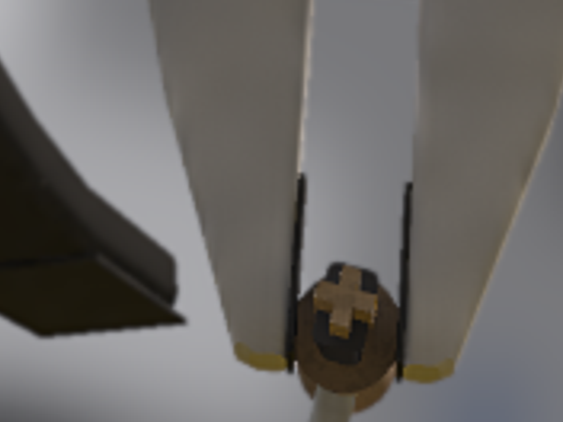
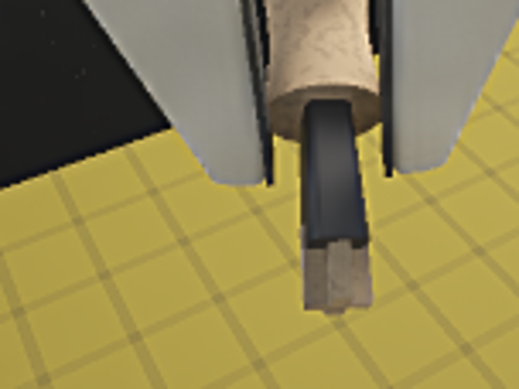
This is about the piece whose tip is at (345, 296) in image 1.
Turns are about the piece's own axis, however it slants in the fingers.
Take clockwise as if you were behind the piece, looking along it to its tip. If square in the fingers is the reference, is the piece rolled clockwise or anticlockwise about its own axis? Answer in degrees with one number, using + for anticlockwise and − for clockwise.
10

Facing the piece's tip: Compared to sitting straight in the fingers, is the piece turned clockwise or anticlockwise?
Clockwise

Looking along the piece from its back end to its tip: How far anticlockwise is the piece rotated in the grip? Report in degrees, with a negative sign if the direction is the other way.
10
